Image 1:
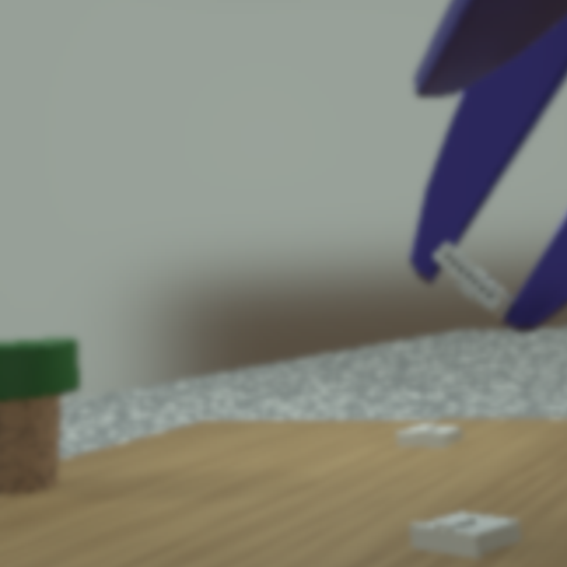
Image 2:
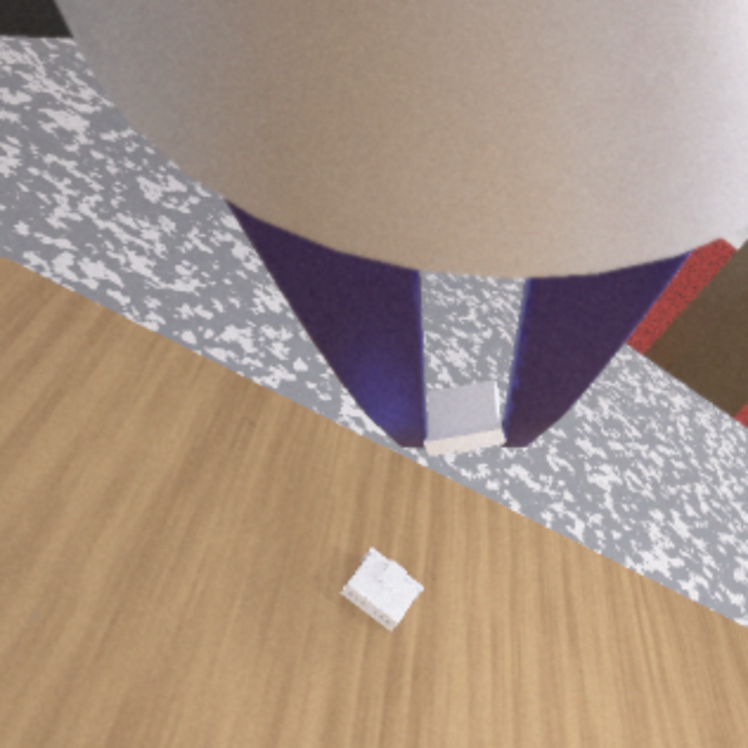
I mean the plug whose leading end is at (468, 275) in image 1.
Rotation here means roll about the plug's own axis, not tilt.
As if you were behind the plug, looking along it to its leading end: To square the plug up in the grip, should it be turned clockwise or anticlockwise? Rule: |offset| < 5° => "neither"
Clockwise

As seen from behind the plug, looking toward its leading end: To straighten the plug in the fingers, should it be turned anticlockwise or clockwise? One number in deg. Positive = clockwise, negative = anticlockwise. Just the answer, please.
14

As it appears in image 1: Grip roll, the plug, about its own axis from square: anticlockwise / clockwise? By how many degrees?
14° clockwise
